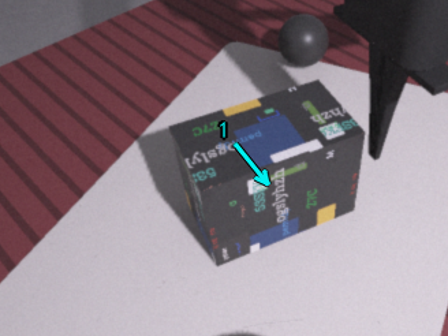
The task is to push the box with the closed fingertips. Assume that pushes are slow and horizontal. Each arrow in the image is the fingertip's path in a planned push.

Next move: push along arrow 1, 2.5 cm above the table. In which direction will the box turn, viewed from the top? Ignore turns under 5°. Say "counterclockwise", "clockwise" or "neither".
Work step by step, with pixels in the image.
The push goes from [235, 144] to [267, 183].
In the image, it goes mostly down.
The center of mass is at [268, 171]. Projected to the push's height, it's at [269, 187].
The push's line passes through the center of mass.
Pushing down, through the center of mass, slides it with almost no turn.
Answer: neither
